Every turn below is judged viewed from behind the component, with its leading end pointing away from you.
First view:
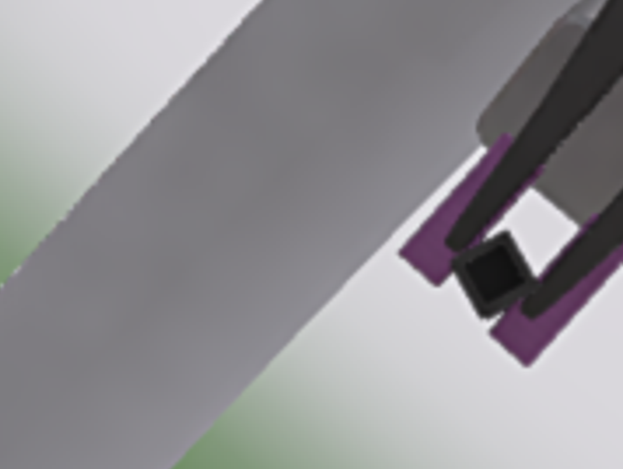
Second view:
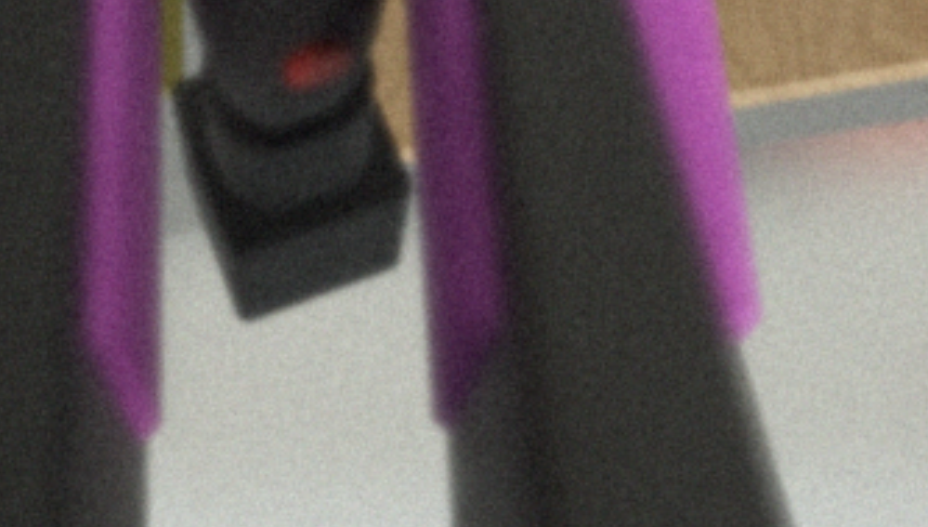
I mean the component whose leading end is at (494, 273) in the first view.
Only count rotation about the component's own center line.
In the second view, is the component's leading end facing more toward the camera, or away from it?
Away

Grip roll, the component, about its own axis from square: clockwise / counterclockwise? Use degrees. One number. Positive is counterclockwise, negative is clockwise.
19

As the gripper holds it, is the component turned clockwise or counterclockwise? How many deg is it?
19° counterclockwise
